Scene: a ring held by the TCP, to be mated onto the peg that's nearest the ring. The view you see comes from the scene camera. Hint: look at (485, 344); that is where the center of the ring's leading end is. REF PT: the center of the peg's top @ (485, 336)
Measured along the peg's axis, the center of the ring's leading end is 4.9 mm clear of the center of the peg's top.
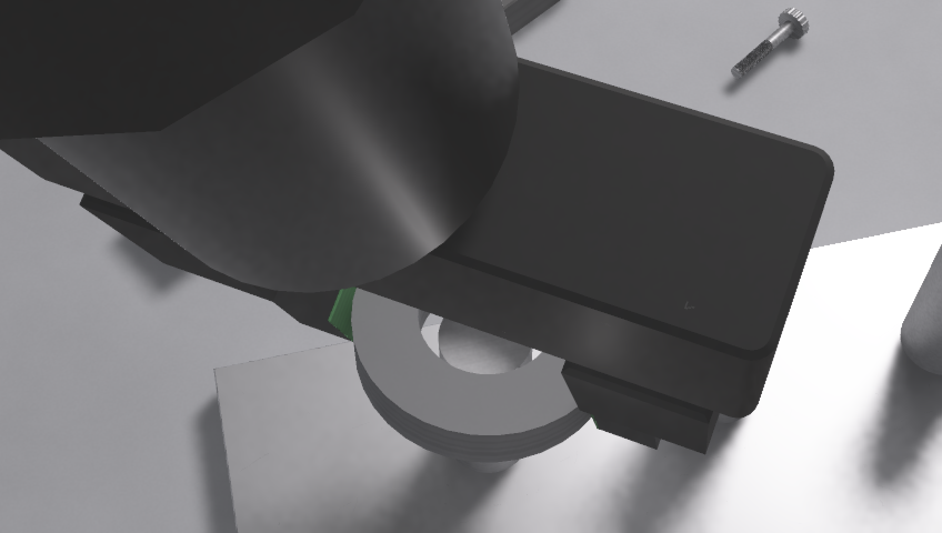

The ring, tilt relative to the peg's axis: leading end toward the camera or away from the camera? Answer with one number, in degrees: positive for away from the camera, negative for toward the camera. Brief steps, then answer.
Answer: Leading end at (485, 344)
10 mm back along its center line: (486, 319)
If it were straight, that would be at (485, 321)
The difference has a component of 2.0 px away from the camera
At about 4.21 px/mm, that's 2.0 / 4.21 = 0.5 mm
Its top leans asin(0.5 / 10) = 3° that way, so its leading end points toward the camera
So: -3
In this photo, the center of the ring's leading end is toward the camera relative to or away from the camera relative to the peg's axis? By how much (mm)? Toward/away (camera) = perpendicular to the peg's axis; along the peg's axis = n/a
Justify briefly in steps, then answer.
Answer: Leading end at (485, 344), peg at (485, 336)
Gap along the axis ≈ 4.9 mm
Pushed straight on, it lands at (486, 354)
Its miss has a component of 18.7 px toward the camera
Scale that way ≈ 4.07 px/mm
Offset = 18.7 / 4.07 = 4.6 mm
So: Toward, 4.6 mm
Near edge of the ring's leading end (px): (488, 463)
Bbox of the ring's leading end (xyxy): [355, 237, 616, 462]
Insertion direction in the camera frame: [0.02, 0.52, 0.86]
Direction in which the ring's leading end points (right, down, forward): [-0.01, 0.56, 0.83]
